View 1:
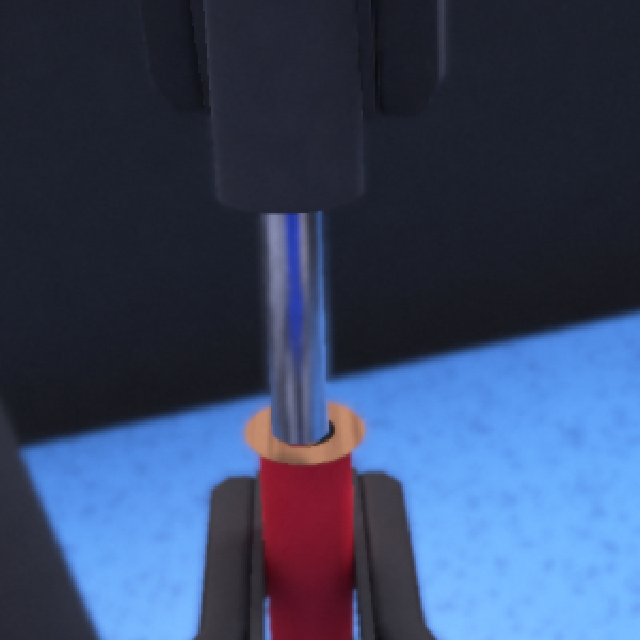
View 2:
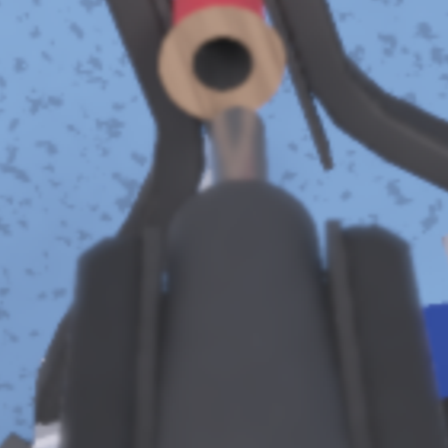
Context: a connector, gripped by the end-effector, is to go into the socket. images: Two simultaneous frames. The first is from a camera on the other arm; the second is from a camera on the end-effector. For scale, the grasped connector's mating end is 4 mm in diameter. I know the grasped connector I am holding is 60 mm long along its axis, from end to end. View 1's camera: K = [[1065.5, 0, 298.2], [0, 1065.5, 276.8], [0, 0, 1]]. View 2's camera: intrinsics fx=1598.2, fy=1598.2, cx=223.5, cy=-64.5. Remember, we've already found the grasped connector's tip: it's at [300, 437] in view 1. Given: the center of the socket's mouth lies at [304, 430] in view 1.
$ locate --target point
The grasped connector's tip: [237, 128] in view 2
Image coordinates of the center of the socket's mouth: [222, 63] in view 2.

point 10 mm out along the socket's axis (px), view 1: [300, 310]
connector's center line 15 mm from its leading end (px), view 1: [291, 236]
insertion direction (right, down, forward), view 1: [0.03, 0.91, 0.41]
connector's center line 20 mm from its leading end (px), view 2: [244, 264]
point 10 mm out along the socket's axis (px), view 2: [227, 126]
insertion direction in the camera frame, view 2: [-0.03, -0.35, 0.94]
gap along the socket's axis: 2 mm
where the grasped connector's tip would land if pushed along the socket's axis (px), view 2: [236, 114]
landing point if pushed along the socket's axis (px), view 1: [301, 462]

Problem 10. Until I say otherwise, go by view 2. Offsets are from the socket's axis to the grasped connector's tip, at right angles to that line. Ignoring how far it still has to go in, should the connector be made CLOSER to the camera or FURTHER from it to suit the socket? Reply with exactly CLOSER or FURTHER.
CLOSER

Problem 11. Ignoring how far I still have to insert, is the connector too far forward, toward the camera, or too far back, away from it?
It's too far back.

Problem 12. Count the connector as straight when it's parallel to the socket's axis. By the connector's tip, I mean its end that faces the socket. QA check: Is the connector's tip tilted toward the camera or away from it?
The tip is tilted 3° away from the camera.

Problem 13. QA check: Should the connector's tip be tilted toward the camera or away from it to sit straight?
The tip should be tilted 3° toward the camera.

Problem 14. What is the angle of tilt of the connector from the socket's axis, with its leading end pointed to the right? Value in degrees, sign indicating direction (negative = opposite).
1

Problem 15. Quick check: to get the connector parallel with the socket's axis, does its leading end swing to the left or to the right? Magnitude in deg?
left, 1°
